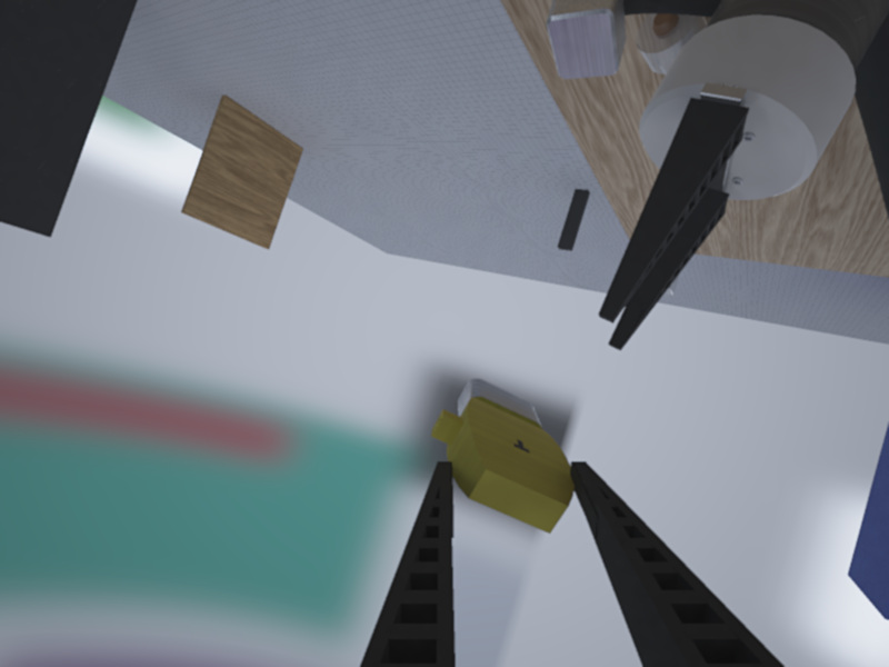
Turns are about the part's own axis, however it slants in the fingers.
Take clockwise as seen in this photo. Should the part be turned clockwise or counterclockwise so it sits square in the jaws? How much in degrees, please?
26.6° counterclockwise
